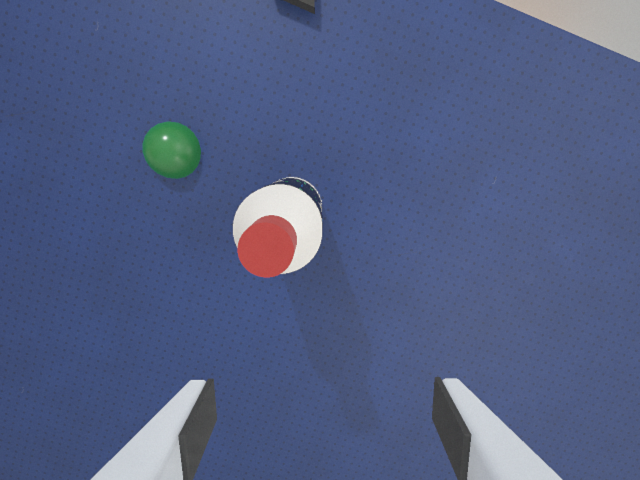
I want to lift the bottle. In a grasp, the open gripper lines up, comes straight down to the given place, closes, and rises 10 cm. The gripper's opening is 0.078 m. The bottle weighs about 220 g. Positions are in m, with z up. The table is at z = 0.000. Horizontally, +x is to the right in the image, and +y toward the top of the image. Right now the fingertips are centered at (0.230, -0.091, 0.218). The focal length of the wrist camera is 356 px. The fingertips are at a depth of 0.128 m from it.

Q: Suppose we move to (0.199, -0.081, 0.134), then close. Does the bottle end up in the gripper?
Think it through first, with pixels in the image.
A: Open fingertips: (203, 289) and (337, 288)
Their height above the table: 0.134 m
Way in: clear.
Between the pads: nothing. They close 0.007 m to the side of it.
Answer: No

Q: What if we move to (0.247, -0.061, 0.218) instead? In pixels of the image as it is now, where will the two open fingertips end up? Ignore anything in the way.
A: (260, 320) and (490, 319)

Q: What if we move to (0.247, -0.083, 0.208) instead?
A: (267, 364) and (473, 363)
